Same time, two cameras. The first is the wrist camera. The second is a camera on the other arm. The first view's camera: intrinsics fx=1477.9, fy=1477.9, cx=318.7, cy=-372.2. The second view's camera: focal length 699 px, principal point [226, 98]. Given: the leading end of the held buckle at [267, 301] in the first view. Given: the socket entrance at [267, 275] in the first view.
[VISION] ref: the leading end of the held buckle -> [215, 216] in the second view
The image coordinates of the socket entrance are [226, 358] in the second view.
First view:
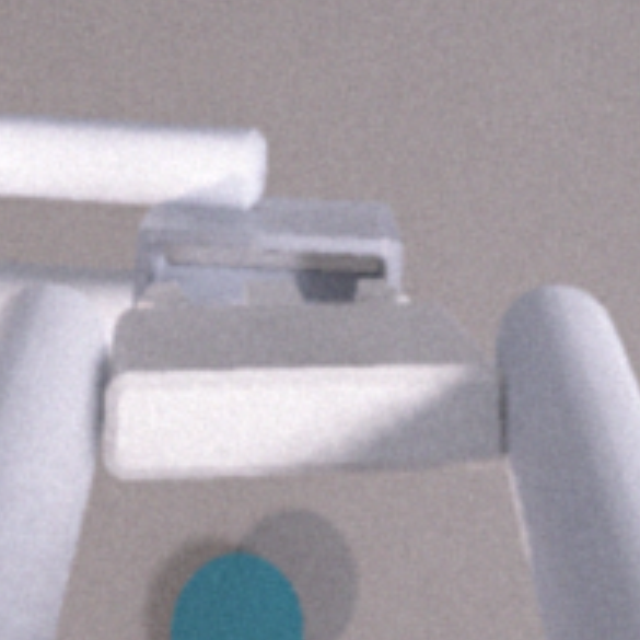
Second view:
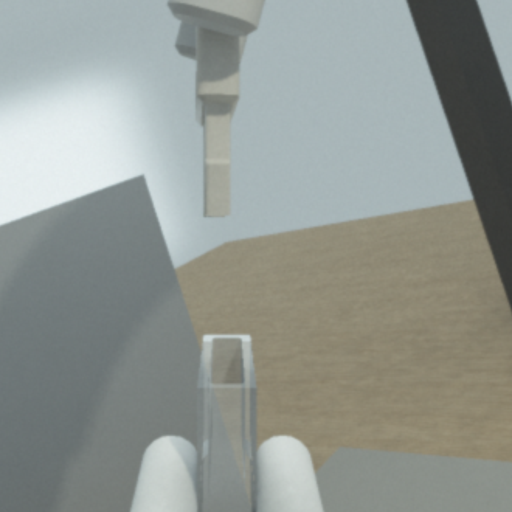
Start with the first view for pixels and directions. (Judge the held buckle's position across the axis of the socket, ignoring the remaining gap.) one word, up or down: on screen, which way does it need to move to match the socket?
down
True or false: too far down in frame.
False
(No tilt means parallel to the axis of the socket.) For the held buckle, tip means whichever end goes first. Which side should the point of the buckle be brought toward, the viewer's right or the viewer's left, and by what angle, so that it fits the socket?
The viewer's right, 5.8°
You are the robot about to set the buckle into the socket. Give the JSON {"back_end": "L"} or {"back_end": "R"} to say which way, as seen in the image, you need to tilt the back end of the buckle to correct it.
{"back_end": "L"}
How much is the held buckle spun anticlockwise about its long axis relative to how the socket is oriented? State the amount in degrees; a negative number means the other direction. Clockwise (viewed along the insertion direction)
+2.7
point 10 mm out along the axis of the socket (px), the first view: [265, 293]
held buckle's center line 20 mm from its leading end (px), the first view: [285, 351]
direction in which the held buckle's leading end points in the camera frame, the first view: [-0.11, 0.23, 0.97]
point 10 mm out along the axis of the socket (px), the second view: [226, 298]
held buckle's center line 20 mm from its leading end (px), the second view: [215, 103]
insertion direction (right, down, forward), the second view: [0.00, 1.00, -0.08]
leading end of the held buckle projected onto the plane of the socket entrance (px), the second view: [215, 357]
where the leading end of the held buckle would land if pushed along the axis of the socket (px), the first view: [272, 257]
